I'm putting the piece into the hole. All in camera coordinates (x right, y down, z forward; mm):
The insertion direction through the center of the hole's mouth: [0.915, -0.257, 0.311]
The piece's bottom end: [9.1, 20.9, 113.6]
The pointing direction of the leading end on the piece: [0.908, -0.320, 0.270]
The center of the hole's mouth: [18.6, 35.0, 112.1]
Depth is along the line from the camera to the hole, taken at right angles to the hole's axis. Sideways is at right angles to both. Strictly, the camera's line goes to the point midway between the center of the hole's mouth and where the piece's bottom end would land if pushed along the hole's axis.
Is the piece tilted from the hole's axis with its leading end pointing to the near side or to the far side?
near side

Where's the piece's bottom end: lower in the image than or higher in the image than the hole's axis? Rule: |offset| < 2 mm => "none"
higher

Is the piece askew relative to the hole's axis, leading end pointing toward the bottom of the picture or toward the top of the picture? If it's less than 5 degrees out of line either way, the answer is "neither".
neither
